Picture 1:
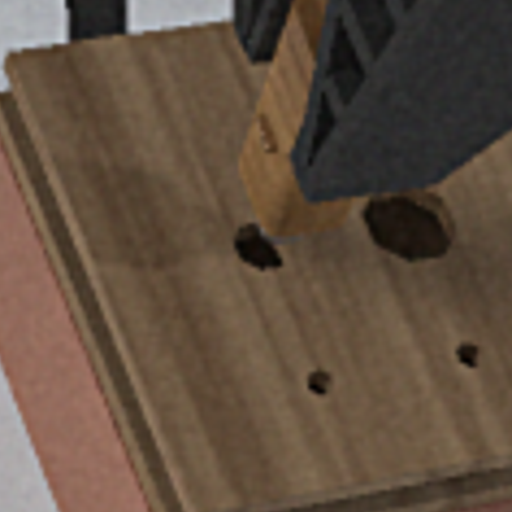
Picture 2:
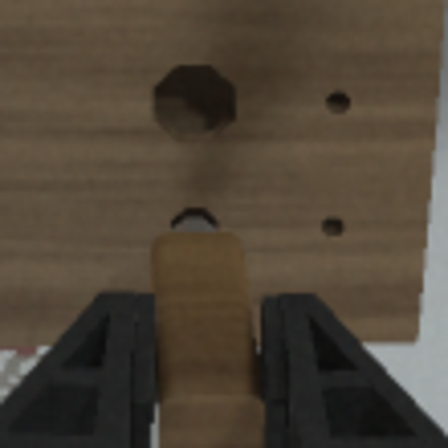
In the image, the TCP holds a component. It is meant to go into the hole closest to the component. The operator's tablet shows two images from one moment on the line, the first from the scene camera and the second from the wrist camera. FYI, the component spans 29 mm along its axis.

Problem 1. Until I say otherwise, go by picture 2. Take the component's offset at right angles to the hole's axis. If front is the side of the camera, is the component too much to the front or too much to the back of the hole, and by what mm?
Too much to the front, 1.1 mm.
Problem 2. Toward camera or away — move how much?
1.1 mm away from the camera.
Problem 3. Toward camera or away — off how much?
1.1 mm toward the camera.
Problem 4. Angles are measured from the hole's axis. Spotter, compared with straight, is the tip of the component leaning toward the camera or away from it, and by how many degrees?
Toward the camera, 4°
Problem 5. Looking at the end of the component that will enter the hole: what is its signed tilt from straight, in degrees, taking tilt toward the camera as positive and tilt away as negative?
4°
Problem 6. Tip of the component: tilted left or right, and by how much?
Left by 3°
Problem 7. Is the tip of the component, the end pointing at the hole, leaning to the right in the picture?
No
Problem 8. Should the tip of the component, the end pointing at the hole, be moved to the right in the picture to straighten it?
Yes
